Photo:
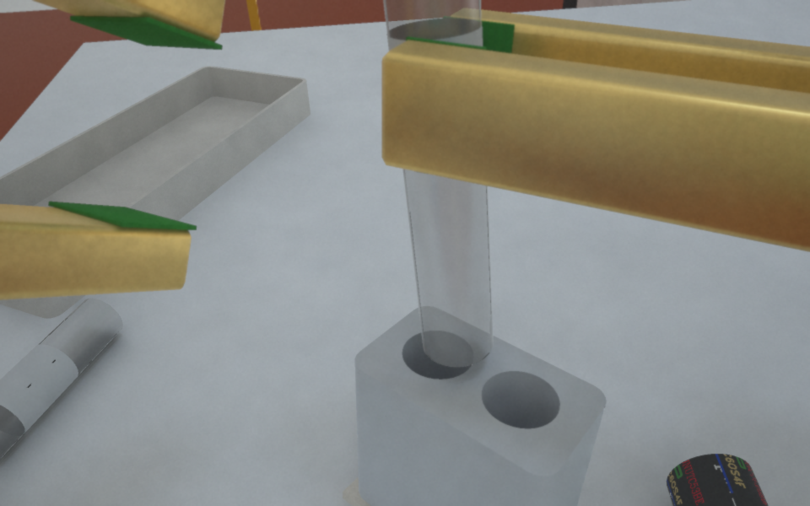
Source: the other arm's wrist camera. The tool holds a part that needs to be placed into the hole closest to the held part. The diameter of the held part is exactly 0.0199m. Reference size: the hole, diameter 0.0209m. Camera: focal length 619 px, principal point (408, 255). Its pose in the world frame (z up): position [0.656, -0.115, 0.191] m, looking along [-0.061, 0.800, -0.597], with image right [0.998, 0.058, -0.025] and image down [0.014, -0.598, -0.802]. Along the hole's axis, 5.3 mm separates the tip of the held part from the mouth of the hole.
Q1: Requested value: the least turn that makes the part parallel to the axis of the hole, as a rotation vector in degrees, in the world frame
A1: [1, 7, -1]
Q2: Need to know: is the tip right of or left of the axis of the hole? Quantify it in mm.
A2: Right, 5.5 mm
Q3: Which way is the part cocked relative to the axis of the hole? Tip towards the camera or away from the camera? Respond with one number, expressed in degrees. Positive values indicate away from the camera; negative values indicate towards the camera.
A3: -1
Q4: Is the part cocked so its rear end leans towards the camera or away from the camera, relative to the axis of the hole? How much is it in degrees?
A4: Away, 1°
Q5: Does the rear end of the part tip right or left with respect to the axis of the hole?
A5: Left
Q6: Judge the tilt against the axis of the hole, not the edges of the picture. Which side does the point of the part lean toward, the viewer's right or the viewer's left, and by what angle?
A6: The viewer's right, 7°
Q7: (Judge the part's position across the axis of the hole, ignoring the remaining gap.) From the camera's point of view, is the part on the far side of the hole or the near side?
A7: The near side
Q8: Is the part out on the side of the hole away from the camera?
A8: No
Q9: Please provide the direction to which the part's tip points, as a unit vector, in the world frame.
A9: [0.08, -0.08, -0.99]
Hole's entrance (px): (438, 353)
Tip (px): (458, 345)
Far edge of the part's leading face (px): (459, 325)
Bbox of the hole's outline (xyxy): [402, 330, 473, 379]
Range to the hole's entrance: 18.3 cm
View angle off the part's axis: 50°
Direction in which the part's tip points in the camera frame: [0.10, 0.85, 0.52]
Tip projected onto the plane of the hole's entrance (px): (456, 359)
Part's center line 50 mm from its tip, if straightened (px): (472, 187)
